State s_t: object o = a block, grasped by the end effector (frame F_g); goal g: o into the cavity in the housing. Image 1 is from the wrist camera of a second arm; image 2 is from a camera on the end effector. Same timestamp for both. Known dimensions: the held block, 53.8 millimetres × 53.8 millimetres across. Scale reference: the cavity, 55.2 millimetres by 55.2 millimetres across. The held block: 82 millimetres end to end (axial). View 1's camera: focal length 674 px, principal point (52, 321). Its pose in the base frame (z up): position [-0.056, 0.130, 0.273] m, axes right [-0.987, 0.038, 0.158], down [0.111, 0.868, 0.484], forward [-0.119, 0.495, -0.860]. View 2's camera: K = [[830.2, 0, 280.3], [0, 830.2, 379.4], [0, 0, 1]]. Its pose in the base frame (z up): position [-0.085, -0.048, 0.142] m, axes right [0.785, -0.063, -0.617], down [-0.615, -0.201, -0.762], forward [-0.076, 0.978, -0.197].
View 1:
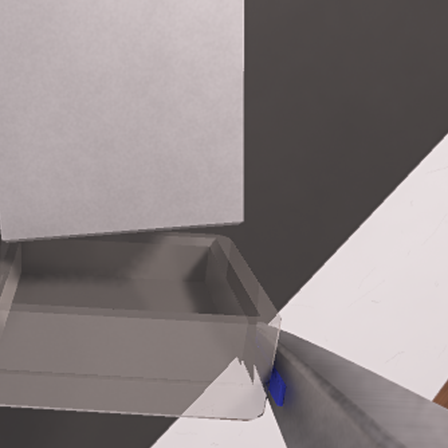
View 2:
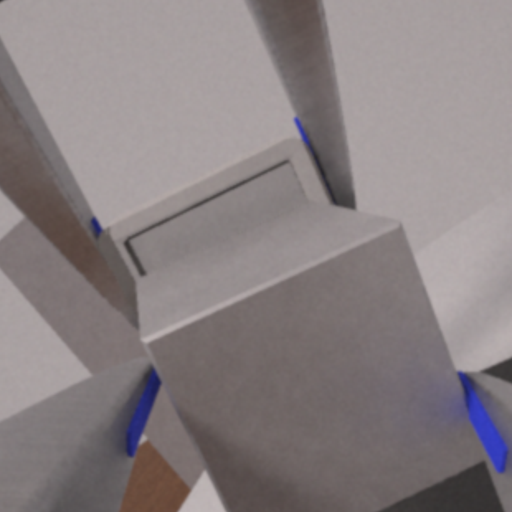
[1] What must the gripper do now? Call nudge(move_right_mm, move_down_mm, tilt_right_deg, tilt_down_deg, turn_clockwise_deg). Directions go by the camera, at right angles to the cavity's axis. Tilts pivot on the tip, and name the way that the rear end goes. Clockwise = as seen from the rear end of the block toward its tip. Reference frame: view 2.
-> nudge(-3.9, -8.2, -7, 4, -2)
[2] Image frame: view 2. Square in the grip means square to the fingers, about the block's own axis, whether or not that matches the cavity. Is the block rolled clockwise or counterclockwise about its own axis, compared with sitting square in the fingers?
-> counterclockwise
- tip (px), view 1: (121, 204)
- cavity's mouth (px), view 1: (118, 265)
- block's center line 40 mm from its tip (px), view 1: (109, 38)
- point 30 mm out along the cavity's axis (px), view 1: (127, 145)
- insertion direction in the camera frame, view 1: [-0.03, 0.92, 0.40]
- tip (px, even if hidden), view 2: (261, 325)
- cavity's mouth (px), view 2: (246, 287)
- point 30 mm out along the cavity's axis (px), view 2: (248, 311)
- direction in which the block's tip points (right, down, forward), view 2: [-0.18, -0.25, 0.95]
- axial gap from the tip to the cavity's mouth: 14 mm
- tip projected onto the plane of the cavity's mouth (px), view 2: (259, 313)
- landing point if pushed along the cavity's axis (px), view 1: (117, 254)
